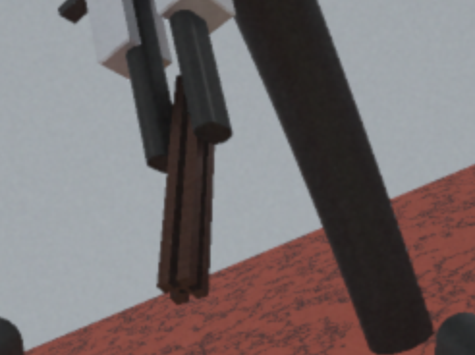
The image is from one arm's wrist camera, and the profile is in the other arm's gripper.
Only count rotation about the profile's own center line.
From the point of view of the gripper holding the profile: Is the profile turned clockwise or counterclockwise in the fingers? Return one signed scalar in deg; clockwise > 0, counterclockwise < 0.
-11

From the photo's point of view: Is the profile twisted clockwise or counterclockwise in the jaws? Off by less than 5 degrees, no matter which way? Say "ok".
Clockwise

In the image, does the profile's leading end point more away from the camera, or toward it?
Toward
